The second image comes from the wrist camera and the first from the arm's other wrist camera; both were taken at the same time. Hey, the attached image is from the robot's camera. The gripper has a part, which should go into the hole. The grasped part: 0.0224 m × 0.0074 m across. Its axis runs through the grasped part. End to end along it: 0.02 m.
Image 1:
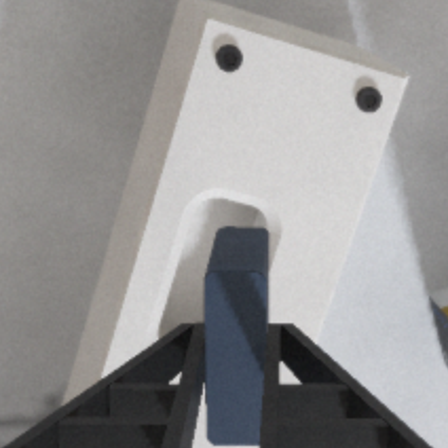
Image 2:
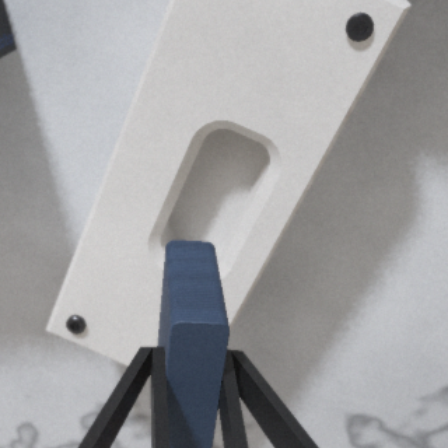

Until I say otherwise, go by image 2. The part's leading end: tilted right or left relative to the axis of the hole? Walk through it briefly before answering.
Leading end at [184, 303]
20 mm back along its center line: [192, 389]
If it were straight, that would be at [162, 380]
The difference has a component of 31.7 px right
At about 7.68 px/mm, that's 31.7 / 7.68 = 4.1 mm
Its rear end leans asin(4.1 / 20) = 12° that way, so its leading end points left
Answer: left
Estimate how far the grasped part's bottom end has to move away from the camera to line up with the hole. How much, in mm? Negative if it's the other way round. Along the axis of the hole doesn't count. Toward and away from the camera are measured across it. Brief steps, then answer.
Image 2: leading end at [184, 303], hole at [211, 207]
Image 1: leading end at [243, 304], hole at [213, 284]
Let g be the gap along the axis, d the offset away from image 2's camera, and s the offset to the right in image 2
s ≈ 0.0 mm
In image 2 it looks 15.3 mm out along the axis: 0.4 g + 0.92 d = 15.3
In image 1 it looks 4.0 mm out along the axis: 0.38 g - 0.83 d - 0.42 s = 4.0
Solving: g = 24.0 mm, d = 6.2 mm
Answer: -6.2
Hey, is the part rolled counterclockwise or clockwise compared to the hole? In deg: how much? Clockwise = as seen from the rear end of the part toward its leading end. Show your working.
Across its leading end, its midline runs from [160, 302] to [208, 304]
Matched to the hole, that would run from [162, 296] to [206, 310]
So it's rolled about 17° counterclockwise
Answer: 17° counterclockwise
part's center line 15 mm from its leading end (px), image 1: [237, 344]
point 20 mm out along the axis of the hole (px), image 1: [232, 333]
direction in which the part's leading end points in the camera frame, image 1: [0.00, -0.25, 0.97]
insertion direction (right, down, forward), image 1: [-0.20, -0.30, 0.93]
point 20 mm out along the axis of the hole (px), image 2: [197, 257]
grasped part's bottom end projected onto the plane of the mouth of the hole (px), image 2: [203, 236]
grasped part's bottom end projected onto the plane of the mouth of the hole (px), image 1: [218, 248]
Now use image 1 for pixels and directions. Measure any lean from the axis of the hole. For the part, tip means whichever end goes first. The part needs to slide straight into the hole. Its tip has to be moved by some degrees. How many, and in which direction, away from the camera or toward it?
7 degrees, toward the camera.
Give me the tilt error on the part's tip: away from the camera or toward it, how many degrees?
Away from the camera, 7°
